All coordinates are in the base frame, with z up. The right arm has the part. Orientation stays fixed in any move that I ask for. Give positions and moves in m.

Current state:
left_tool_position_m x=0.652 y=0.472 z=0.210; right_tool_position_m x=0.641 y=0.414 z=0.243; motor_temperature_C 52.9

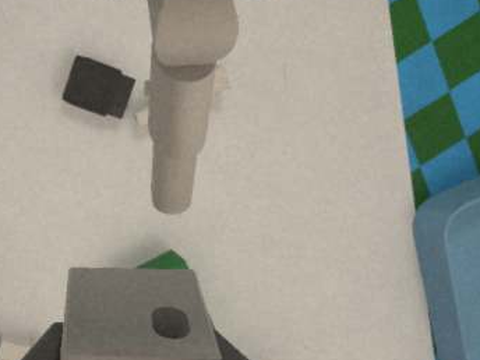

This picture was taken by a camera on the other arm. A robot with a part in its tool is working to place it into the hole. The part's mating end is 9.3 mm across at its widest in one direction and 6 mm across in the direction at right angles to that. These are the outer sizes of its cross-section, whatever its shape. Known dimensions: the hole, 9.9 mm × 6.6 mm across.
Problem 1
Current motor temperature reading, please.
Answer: 52.9 C

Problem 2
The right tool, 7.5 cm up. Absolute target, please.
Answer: x=0.641 y=0.414 z=0.318
